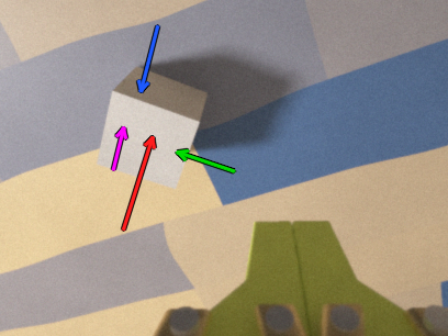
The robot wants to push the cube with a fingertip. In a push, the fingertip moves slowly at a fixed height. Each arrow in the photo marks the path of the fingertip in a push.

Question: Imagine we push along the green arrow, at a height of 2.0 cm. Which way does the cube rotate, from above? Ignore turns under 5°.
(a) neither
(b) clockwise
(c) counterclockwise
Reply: b
